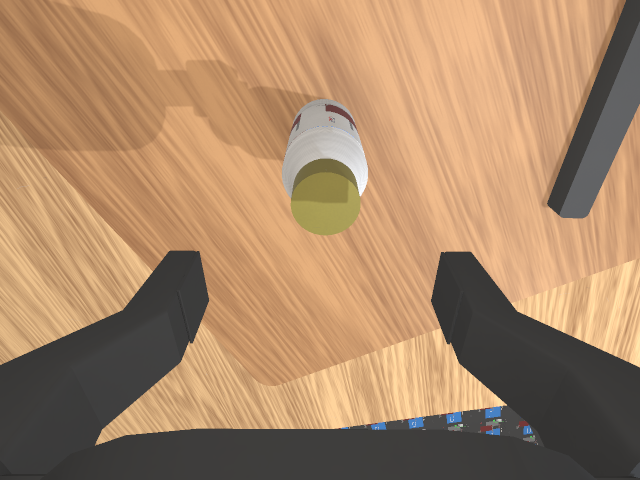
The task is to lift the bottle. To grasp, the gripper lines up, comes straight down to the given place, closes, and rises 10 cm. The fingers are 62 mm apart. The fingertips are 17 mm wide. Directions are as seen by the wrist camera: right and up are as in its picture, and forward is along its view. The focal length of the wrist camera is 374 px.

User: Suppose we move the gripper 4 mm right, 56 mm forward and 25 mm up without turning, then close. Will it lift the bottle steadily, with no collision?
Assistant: Yes

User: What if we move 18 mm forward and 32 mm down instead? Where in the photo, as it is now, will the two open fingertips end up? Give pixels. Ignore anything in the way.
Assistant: (221, 373) and (418, 374)

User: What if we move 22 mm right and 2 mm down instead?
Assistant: (288, 284) and (519, 284)

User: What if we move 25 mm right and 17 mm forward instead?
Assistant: (301, 271) and (499, 272)

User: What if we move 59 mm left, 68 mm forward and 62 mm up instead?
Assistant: (120, 124) and (258, 124)
